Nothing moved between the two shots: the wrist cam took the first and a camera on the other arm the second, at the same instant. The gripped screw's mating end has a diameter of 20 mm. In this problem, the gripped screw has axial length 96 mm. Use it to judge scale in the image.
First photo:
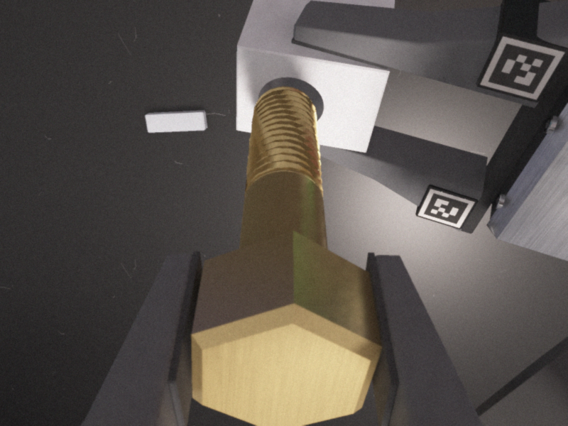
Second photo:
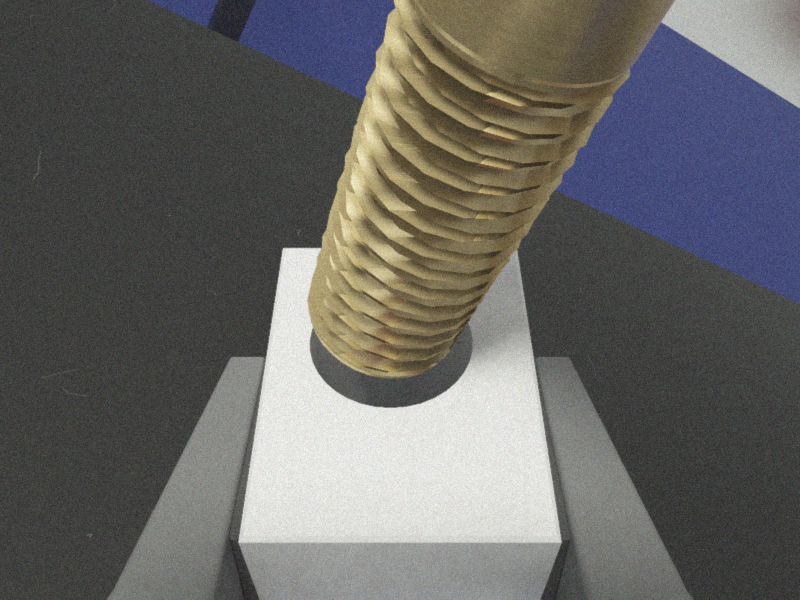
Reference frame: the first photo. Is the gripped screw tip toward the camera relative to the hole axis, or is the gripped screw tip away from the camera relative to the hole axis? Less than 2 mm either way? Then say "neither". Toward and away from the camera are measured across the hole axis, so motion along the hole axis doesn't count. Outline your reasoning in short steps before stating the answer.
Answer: The first photo: tip at [284, 114], hole at [290, 104]
The second photo: tip at [382, 312], hole at [391, 339]
Let g be the gap along the axis, d the offset away from the first photo's camera, and s the offset to the right in the first photo
s ≈ -1.3 mm
In the first photo it looks 3.4 mm out along the axis: 0.67 g + 0.74 d = 3.4
In the second photo it looks -1.0 mm across the axis (right is positive): -0.99 d - 0.11 s = -1.0
Solving: g = 3.8 mm, d = 1.2 mm
Answer: neither

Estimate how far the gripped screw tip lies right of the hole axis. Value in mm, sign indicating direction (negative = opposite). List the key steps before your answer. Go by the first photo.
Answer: Tip at [284, 114], hole at [290, 104]
Gap along the axis ≈ 3.7 mm
Pushed straight in, it lands at [286, 106]
Its miss has a component of 4.0 px left
Scale that way ≈ 3.17 px/mm
Offset = 4.0 / 3.17 = 1.3 mm
Answer: -1.3

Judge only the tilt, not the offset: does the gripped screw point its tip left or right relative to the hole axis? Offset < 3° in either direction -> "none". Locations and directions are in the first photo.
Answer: left

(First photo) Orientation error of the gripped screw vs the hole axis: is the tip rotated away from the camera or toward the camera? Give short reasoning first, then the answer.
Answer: If it were straight, the gripped screw would be seen about 43° from end-on
It's seen about 28° from end-on
Its tail end leans 43 - 28 = 15° toward the camera, so its tip points away from the camera
Answer: away

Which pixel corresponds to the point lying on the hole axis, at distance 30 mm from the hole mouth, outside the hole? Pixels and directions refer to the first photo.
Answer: [274, 175]

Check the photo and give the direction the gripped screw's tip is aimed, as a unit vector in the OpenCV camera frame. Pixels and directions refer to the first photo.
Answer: [0.00, -0.62, 0.78]

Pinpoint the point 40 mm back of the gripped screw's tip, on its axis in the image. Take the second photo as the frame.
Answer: [498, 60]

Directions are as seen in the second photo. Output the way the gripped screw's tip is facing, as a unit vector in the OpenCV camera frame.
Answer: [-0.26, 0.54, 0.80]

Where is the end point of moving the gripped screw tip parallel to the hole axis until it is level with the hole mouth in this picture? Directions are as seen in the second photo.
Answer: [383, 331]

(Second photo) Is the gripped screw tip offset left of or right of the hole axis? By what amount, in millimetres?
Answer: left, 1.0 mm

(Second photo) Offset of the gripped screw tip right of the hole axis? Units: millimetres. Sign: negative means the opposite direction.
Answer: -1.0
